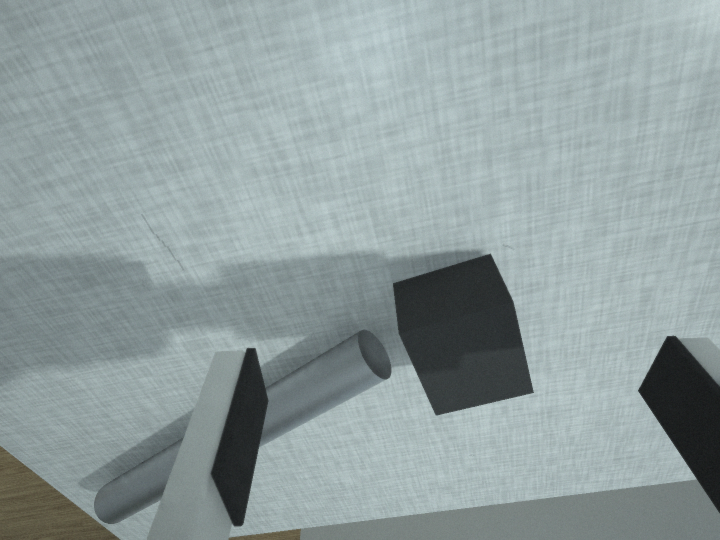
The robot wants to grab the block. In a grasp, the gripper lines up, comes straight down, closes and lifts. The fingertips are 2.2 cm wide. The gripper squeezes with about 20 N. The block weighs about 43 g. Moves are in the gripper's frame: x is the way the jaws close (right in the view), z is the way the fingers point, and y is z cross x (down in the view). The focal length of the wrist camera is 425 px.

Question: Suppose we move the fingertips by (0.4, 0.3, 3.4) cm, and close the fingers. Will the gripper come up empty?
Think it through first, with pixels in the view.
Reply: Open fingertips: (294, 303) and (603, 294)
Their height above the table: 1.6 cm
Way in: clear.
The fingers overlap it by 1.2 cm from their tips.
Width at the pads: 4.1 cm
Once gripped, the pads press on it about 10° from head-on.
Weight: about 43 g
Center of mass: (462, 337), 1.9 cm horizontally from the middle of where it's gripped
The pads can hold that.
Answer: No.

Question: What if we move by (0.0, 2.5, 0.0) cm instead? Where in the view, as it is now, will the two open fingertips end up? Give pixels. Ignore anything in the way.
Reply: (276, 429) and (620, 420)

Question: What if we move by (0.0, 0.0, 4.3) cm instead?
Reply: (284, 280) and (581, 271)

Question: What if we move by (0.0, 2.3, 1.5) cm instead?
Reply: (282, 386) and (599, 378)

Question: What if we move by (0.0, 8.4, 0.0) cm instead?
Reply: (298, 519) and (571, 513)

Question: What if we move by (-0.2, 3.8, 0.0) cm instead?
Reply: (274, 453) and (600, 444)

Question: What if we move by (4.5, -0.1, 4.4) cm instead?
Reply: (409, 274) and (708, 265)
